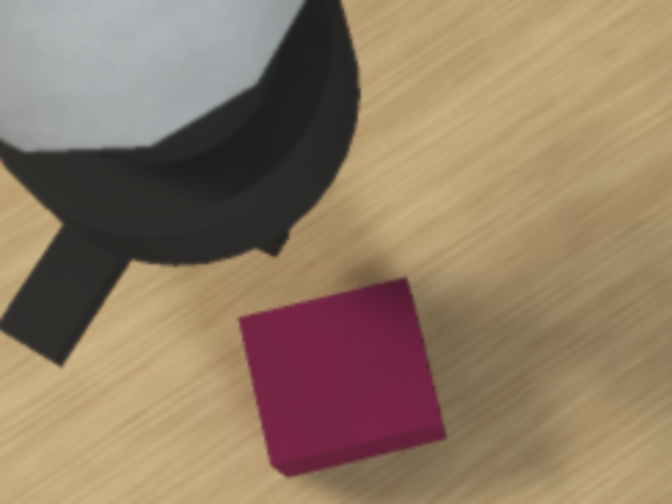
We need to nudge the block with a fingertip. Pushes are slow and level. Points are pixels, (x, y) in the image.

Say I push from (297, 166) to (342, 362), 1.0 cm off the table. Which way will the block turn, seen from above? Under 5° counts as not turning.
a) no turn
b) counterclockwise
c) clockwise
a

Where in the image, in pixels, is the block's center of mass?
(345, 380)

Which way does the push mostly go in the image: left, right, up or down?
down
